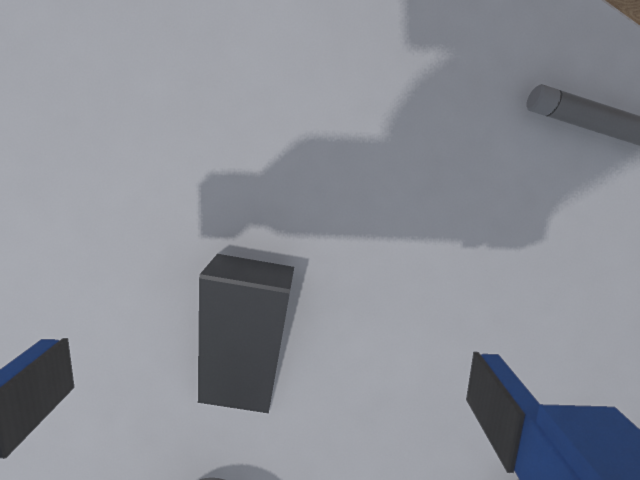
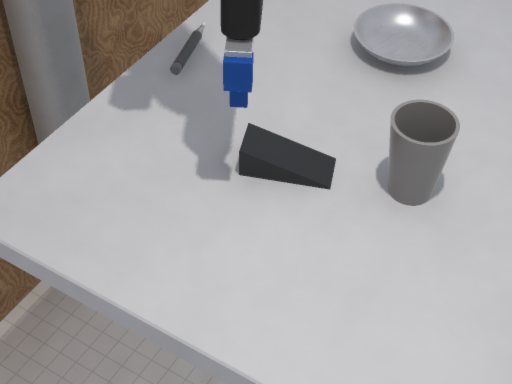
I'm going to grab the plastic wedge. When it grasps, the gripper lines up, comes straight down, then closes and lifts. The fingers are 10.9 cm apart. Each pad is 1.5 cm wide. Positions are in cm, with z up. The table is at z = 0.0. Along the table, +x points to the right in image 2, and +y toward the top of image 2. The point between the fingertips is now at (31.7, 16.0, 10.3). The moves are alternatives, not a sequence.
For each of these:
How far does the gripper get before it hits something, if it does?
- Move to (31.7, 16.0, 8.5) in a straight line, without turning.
All the way
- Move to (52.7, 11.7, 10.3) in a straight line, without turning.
All the way
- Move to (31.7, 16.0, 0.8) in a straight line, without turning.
All the way
